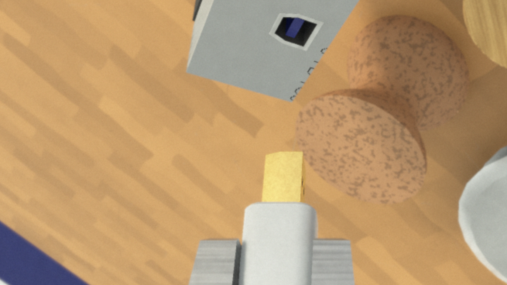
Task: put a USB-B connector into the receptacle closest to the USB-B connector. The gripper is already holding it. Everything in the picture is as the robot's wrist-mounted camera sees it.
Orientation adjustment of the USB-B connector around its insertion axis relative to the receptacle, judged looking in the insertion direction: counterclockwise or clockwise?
clockwise
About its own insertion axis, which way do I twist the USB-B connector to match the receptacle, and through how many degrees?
Clockwise, through 26 degrees.
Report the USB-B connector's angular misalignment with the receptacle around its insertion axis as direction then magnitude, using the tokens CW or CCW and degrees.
CCW 26
